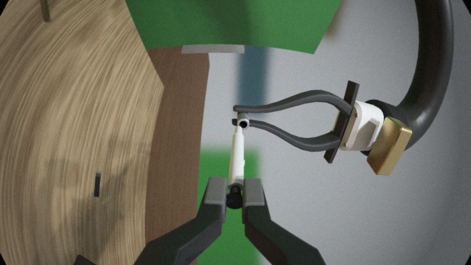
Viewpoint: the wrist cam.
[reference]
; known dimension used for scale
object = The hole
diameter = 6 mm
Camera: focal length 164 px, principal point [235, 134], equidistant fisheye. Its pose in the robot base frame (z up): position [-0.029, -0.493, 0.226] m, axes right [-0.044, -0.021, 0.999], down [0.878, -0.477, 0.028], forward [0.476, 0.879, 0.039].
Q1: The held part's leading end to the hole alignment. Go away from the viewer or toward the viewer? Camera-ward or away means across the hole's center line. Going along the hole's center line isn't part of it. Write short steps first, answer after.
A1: Tip at [238, 128], hole at [243, 124]
Gap along the axis ≈ 0.3 mm
Pushed straight in, it lands at [238, 128]
Its miss has a component of 4.0 px away from the viewer
Scale that way ≈ 1.2 px/mm
Offset = 4.0 / 1.2 = 3.3 mm
Final answer: Toward
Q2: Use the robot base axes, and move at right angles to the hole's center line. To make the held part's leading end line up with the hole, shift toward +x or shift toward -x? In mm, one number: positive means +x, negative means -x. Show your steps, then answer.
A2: Move to the right ≈ 3.7 mm, along [-0.07, -0.04, 1.00]
Move away from the viewer ≈ -3.3 mm, along [1.00, 0.00, 0.07]
x: 3.7 × -0.07 + -3.3 × 1.0 = -3.6 mm
Final answer: -3.6
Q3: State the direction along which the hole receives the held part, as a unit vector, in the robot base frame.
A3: [0.00, 1.00, 0.04]
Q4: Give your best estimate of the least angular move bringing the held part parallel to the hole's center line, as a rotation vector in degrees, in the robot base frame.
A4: [-1, 0, -4]
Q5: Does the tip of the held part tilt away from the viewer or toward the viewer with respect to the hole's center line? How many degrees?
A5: Toward, 4°
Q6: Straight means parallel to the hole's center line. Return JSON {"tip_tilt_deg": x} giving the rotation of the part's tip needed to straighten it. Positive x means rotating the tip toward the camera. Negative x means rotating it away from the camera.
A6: {"tip_tilt_deg": -4}
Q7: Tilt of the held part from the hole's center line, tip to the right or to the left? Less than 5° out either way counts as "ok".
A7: ok
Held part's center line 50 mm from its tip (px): [236, 179]
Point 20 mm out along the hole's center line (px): [243, 137]
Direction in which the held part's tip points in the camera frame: [0.04, -0.54, 0.84]
